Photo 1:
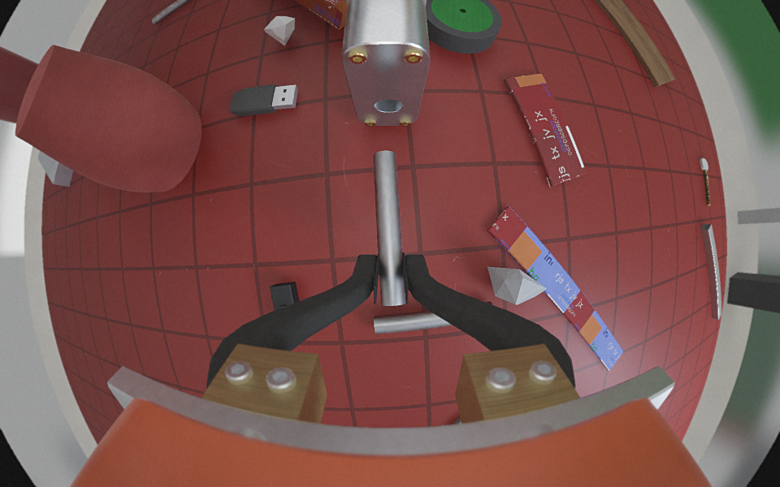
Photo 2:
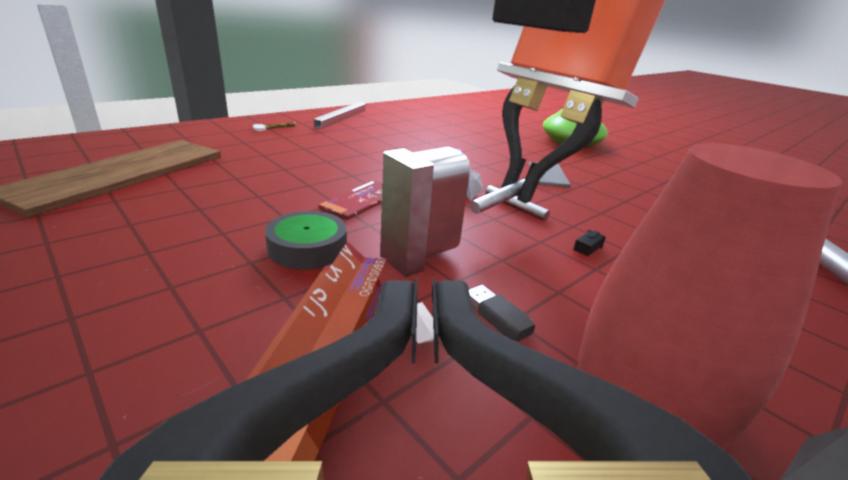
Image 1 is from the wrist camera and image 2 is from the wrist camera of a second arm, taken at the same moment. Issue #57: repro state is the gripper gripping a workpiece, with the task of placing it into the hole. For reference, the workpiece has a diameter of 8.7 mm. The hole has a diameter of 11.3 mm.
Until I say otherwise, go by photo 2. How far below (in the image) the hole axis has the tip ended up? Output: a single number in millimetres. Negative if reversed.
+0.8
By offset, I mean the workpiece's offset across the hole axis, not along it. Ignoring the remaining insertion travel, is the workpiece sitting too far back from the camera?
No.
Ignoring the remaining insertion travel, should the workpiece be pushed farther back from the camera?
Yes.
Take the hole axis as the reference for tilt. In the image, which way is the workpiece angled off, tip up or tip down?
Tip down
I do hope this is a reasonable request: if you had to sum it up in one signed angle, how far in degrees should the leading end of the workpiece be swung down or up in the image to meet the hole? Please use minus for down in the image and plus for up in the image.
+6.3°
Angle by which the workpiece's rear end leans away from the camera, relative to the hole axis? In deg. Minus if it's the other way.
0.0
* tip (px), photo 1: (384,155)
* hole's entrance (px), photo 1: (388,106)
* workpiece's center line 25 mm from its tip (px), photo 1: (388,219)
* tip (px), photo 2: (475,207)
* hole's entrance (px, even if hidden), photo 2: (448,213)
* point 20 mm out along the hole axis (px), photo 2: (472,206)
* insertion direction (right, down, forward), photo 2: [-0.79, 0.25, -0.56]
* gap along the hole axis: 21.2 mm
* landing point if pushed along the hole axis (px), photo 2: (449,214)
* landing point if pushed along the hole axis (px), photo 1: (384,106)
